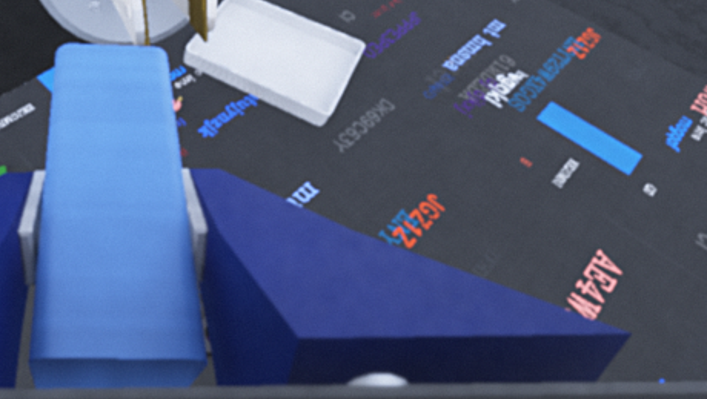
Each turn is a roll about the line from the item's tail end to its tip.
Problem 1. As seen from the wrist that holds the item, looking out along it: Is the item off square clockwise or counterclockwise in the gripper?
clockwise

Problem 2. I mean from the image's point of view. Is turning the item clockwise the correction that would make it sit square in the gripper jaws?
no

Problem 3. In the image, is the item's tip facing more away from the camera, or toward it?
away
